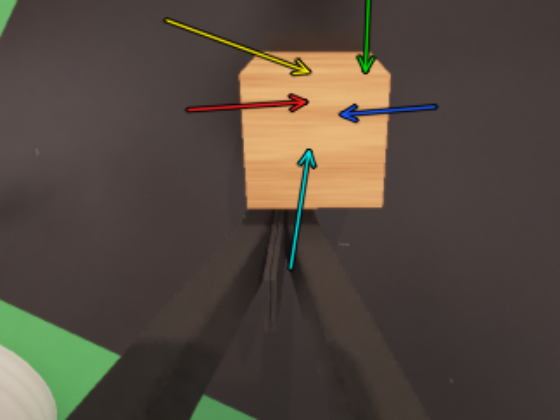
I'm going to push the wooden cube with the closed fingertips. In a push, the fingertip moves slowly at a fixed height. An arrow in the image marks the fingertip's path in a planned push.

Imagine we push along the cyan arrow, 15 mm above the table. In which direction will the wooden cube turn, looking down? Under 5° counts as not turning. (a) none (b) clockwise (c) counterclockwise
a

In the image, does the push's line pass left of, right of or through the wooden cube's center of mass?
Through it

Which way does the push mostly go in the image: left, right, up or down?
up

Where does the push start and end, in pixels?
From (290, 268) to (309, 151)
